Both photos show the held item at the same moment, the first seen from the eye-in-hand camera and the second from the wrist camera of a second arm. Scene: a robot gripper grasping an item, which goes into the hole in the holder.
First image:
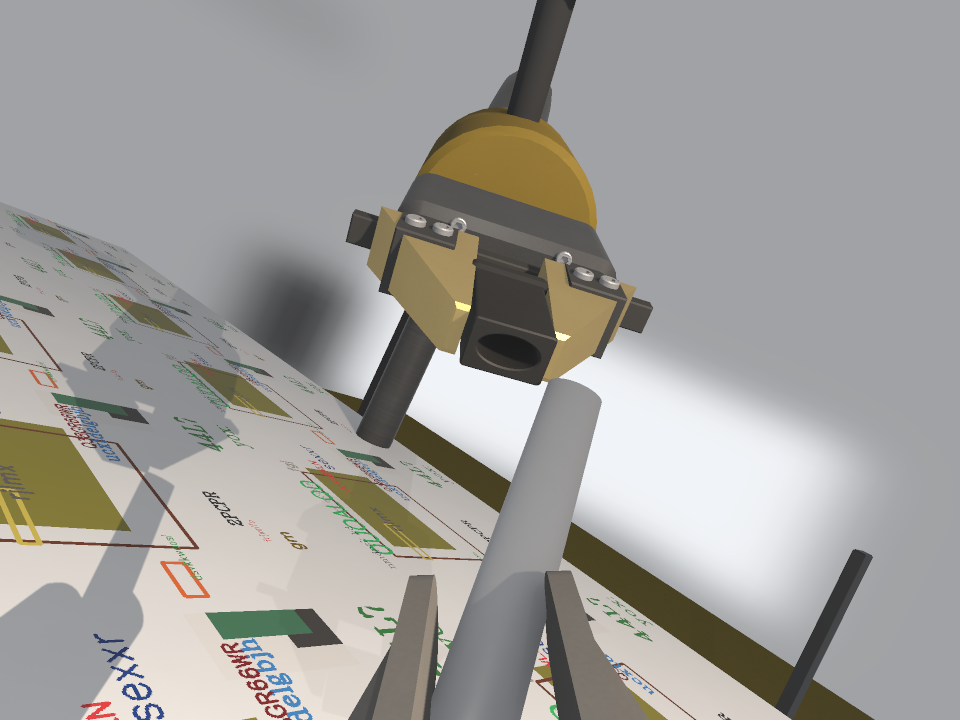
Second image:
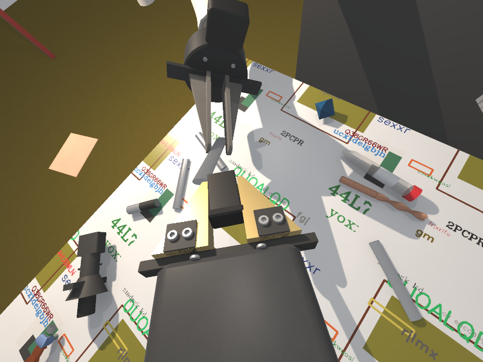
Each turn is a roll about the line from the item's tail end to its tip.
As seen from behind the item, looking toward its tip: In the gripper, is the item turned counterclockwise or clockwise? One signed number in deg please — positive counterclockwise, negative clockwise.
-18
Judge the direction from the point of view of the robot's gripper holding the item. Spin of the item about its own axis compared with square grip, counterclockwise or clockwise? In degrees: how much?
18° clockwise
